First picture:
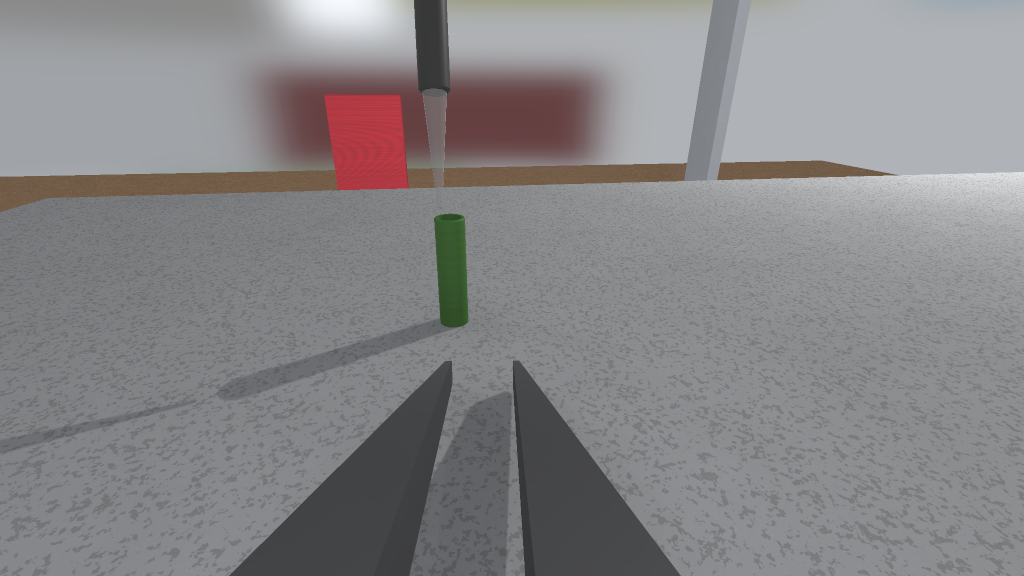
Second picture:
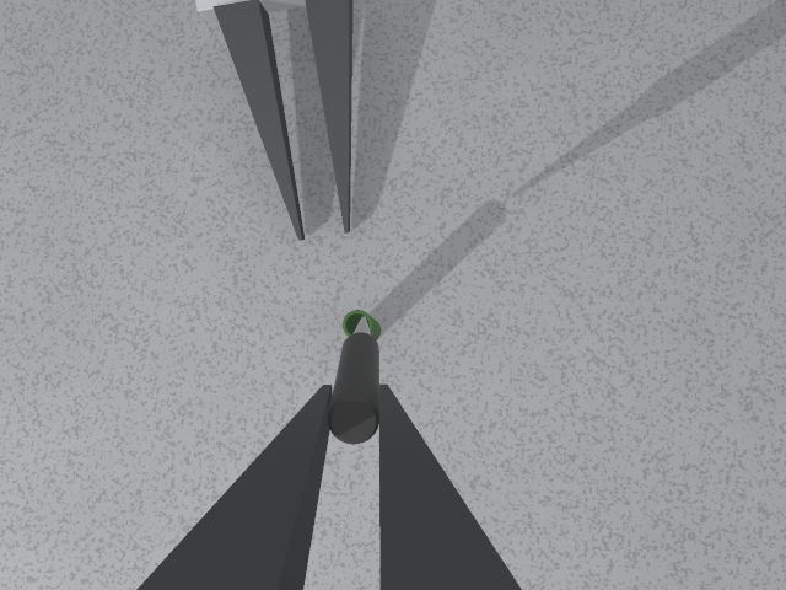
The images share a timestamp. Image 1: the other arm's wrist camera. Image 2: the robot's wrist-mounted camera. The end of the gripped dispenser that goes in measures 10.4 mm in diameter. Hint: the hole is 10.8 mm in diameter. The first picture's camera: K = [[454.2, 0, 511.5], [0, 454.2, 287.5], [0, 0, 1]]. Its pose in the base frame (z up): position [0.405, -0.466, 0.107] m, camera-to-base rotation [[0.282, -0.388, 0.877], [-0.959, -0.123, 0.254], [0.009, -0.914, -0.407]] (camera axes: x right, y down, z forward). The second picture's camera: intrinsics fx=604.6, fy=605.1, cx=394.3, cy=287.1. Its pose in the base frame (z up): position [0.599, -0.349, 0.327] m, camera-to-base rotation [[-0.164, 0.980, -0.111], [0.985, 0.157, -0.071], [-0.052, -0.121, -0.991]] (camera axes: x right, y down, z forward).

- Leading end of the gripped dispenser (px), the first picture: (440, 207)
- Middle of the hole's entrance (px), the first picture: (449, 217)
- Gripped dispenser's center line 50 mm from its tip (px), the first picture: (434, 89)
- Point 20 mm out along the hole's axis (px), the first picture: (447, 172)
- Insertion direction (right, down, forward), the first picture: [-0.01, 0.91, 0.41]
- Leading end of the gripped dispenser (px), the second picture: (363, 318)
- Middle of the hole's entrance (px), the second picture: (357, 324)
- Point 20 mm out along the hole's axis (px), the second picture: (352, 322)
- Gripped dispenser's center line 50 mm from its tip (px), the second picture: (360, 350)
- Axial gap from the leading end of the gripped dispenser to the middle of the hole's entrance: 5.1 mm
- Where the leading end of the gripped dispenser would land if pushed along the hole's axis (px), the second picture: (364, 319)
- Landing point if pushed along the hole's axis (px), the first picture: (440, 218)
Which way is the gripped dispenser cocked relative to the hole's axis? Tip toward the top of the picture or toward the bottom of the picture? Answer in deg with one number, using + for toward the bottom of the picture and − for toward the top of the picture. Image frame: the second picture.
-18
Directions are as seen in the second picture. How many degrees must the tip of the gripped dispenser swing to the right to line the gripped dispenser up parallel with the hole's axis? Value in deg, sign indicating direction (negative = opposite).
+4
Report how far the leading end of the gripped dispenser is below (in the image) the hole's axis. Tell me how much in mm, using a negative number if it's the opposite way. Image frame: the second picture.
-2.5
